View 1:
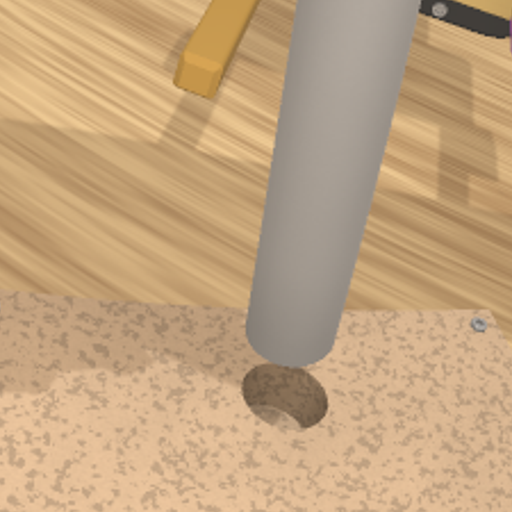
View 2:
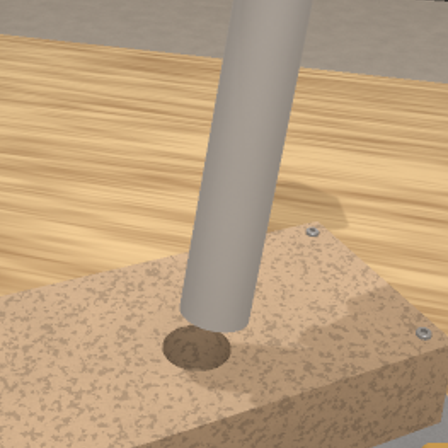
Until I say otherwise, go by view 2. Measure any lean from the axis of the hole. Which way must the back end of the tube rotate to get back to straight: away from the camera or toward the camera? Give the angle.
Toward the camera, 8.5°
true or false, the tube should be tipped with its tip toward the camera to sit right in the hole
false
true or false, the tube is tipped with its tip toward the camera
true
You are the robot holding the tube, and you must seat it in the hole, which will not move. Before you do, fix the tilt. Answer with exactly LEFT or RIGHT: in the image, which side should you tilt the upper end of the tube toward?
LEFT
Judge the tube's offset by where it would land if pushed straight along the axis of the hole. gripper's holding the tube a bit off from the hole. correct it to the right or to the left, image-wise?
to the left
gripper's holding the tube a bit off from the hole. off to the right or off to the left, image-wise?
to the right
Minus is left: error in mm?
3.9 mm
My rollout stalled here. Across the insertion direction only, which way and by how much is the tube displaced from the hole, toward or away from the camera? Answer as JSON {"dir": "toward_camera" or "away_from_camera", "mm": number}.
{"dir": "toward_camera", "mm": 3.6}
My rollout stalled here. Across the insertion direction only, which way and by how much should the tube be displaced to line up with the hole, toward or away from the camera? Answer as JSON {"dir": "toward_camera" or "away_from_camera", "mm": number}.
{"dir": "away_from_camera", "mm": 3.6}
